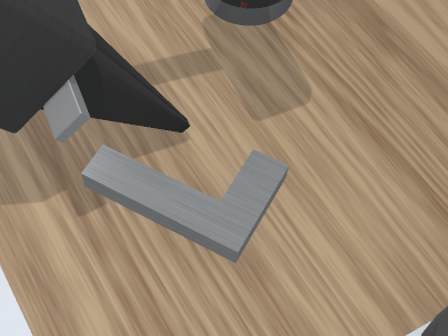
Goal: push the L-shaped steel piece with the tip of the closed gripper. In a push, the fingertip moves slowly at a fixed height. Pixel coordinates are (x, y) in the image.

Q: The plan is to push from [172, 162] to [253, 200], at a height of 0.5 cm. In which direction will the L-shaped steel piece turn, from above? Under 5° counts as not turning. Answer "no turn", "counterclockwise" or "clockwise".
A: clockwise
